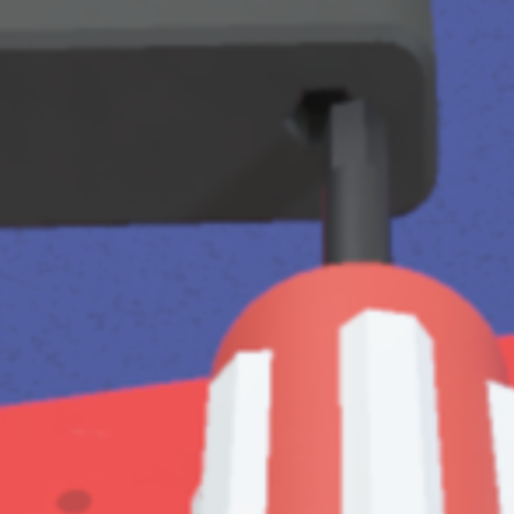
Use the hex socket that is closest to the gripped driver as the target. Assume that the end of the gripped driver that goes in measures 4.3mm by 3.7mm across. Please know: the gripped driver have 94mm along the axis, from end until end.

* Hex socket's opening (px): (324, 120)
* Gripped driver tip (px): (354, 126)
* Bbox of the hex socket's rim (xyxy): [291, 92, 356, 147]
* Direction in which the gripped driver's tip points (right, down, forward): [-0.03, -0.57, 0.82]
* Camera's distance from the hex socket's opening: 17.9 cm
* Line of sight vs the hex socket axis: 26°
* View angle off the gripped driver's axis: 24°
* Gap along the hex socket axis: 1 mm
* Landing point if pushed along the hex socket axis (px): (354, 117)
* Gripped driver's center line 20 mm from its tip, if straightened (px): (358, 273)
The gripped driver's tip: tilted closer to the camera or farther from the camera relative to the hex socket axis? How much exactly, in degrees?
2° farther
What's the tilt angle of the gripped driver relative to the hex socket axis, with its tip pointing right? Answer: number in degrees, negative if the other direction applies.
0
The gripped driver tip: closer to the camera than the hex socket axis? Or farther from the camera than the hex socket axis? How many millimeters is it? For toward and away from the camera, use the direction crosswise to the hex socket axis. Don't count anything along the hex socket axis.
0 mm
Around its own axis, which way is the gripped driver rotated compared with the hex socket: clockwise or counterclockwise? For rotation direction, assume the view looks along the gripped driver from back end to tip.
Counterclockwise
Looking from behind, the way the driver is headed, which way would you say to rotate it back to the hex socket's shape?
Clockwise.
